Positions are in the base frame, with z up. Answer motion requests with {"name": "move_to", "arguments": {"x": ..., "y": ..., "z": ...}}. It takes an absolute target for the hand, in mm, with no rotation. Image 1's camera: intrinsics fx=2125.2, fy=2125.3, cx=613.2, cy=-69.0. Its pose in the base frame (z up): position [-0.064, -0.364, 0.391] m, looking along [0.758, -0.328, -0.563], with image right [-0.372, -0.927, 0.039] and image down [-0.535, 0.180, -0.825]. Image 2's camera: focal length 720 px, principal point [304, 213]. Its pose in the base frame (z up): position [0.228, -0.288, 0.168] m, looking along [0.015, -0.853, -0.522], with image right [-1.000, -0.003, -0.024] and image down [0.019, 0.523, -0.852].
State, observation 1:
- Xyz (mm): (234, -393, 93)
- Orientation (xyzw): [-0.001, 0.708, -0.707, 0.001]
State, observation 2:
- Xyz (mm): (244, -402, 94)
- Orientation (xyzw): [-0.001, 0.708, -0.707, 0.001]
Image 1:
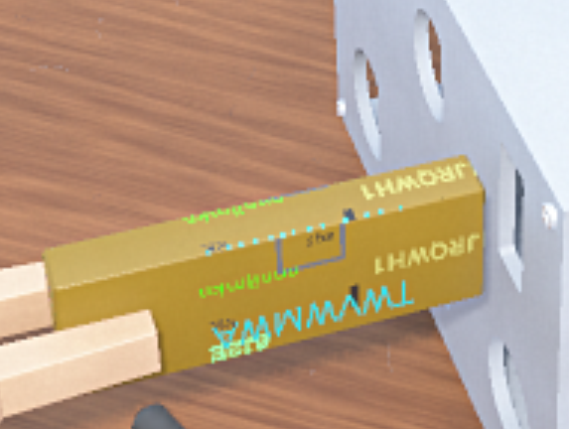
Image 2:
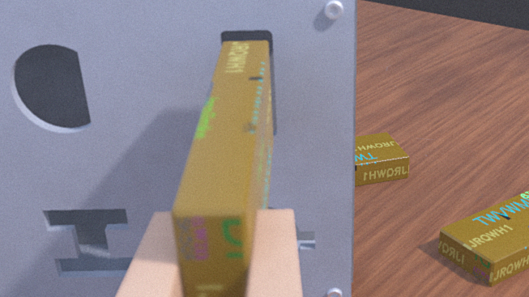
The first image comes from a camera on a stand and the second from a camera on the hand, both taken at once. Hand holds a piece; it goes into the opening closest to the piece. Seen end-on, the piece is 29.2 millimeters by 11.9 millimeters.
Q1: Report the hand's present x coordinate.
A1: 244
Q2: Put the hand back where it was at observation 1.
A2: {"name": "move_to", "arguments": {"x": 234, "y": -393, "z": 93}}
